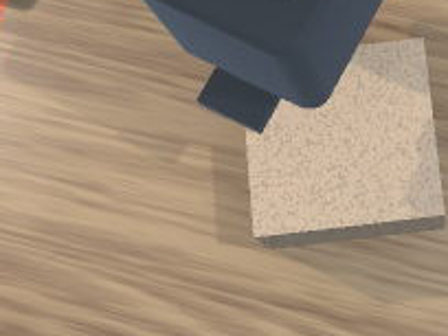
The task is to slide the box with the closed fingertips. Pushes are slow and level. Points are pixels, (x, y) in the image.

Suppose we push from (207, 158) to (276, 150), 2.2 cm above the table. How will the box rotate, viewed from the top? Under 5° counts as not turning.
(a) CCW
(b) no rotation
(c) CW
b
